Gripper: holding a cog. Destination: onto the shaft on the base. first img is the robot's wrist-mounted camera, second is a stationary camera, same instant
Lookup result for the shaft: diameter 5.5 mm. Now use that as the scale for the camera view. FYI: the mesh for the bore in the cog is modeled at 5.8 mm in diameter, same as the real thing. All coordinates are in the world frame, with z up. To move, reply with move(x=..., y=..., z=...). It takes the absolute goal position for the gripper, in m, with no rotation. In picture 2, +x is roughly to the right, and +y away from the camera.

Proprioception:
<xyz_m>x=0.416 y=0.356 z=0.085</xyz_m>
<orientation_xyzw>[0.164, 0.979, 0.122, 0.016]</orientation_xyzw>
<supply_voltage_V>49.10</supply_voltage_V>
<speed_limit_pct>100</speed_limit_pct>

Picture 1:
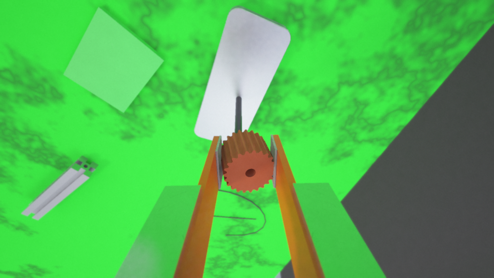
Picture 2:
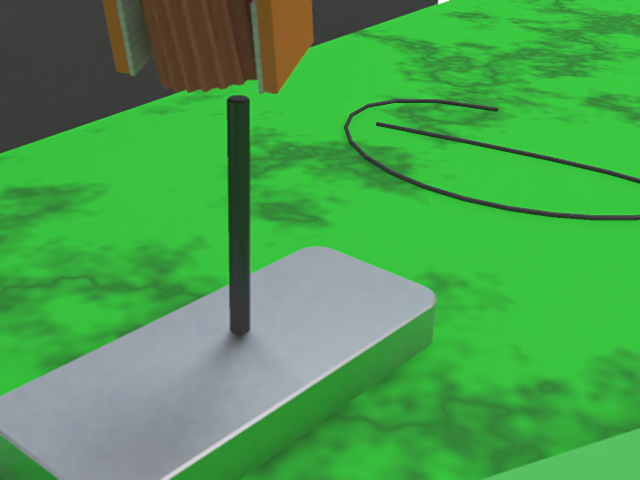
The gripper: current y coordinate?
0.356
